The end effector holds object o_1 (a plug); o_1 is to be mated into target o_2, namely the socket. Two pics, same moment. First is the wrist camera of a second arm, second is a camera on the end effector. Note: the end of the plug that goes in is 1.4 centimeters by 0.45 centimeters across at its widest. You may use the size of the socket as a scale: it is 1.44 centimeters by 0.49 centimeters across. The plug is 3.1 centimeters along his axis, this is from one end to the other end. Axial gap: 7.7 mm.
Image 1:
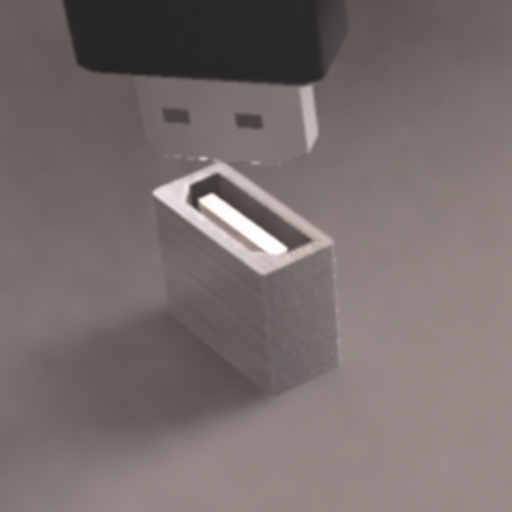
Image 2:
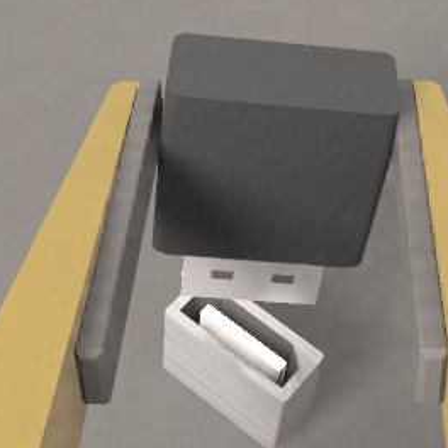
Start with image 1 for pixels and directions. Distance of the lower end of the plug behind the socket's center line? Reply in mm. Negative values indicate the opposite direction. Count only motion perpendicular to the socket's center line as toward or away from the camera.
-2
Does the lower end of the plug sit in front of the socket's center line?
Yes
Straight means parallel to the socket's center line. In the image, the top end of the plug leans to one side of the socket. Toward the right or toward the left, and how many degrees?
Toward the left, 3°
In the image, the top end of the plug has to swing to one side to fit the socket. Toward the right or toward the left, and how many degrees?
Toward the right, 3°
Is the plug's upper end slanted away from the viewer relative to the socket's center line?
No
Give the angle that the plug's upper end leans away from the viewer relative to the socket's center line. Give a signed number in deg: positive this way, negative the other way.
-4
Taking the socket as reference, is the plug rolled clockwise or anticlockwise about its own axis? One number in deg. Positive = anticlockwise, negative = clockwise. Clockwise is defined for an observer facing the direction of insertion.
37
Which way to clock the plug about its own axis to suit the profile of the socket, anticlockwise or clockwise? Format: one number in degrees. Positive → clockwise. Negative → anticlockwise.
37
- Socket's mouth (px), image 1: (241, 216)
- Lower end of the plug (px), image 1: (228, 146)
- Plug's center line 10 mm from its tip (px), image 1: (210, 40)
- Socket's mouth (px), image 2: (243, 333)
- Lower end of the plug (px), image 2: (248, 284)
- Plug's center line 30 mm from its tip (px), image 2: (284, 79)
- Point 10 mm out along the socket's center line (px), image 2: (250, 285)
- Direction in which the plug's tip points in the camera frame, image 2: [-0.15, 0.71, 0.69]
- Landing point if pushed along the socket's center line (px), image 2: (243, 320)
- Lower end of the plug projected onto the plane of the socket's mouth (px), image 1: (236, 226)
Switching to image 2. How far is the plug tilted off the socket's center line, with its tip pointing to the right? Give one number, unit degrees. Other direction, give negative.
-1
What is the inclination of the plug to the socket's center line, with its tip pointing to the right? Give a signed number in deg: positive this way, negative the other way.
-1
